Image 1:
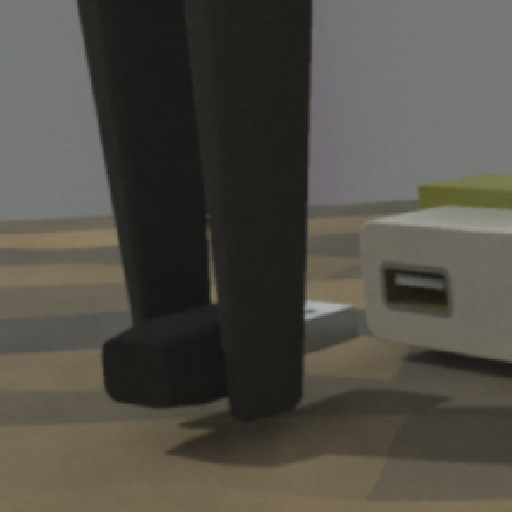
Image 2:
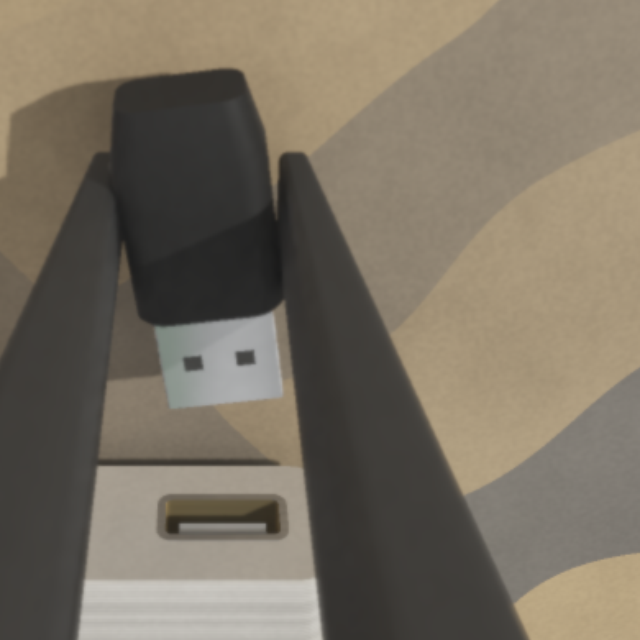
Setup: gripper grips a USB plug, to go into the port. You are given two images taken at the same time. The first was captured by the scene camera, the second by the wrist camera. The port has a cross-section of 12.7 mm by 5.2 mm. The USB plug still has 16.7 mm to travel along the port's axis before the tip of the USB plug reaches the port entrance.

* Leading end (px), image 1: (325, 318)
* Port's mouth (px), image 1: (415, 288)
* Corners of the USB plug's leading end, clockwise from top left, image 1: (291, 299), (357, 305), (360, 338), (294, 331)
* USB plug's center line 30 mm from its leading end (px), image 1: (161, 366)
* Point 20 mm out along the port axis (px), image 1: (306, 315)
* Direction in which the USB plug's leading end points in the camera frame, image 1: [0.71, -0.08, 0.70]
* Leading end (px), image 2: (225, 391)
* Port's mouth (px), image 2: (222, 516)
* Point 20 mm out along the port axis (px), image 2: (224, 372)
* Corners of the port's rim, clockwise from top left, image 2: (166, 500), (278, 500), (281, 534), (164, 534)
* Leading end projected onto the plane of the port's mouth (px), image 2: (224, 509)
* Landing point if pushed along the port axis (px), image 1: (415, 296)
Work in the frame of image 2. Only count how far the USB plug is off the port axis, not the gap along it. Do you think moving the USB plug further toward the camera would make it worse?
No
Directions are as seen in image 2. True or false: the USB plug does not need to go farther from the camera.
True
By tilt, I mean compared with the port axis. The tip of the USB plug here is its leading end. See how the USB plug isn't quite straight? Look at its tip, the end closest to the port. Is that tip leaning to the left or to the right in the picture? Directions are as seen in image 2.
Right
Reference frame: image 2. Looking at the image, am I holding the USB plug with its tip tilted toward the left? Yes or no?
No
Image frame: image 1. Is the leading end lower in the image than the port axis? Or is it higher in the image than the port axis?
Lower
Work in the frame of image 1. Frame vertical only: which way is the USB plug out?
Toward the bottom
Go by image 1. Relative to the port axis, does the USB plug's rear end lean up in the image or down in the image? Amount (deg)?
Down, 2°
